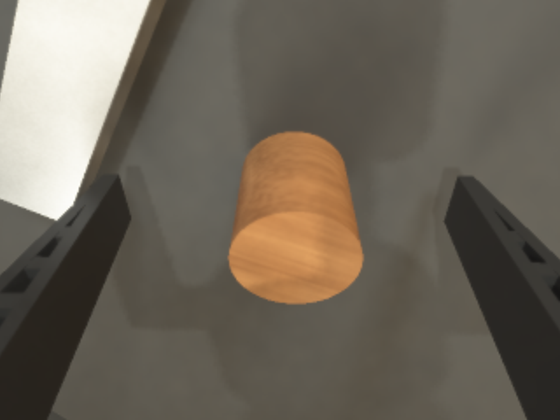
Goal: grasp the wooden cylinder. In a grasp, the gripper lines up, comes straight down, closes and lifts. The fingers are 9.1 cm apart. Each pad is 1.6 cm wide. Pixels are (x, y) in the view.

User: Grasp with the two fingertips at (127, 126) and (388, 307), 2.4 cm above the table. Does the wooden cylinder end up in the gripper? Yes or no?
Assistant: Yes
